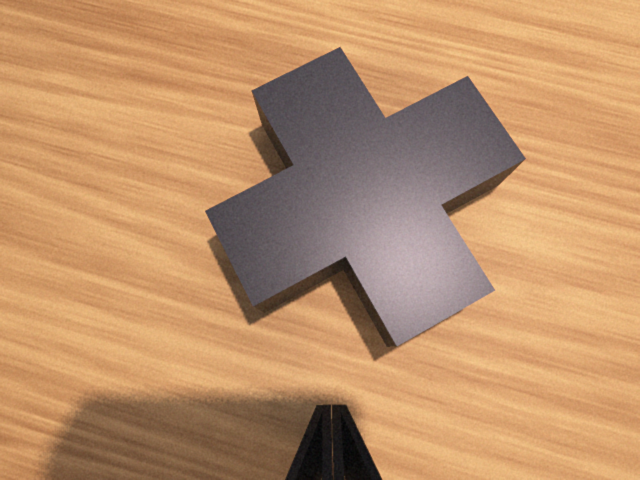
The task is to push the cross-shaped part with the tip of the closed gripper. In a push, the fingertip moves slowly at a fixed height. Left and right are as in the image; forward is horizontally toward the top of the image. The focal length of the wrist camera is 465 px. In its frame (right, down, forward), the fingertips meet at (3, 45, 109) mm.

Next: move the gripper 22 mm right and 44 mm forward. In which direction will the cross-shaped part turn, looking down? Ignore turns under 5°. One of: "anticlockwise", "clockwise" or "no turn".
anticlockwise

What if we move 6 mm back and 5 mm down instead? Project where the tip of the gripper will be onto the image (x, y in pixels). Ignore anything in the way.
(332, 453)

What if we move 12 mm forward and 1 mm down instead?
(331, 381)
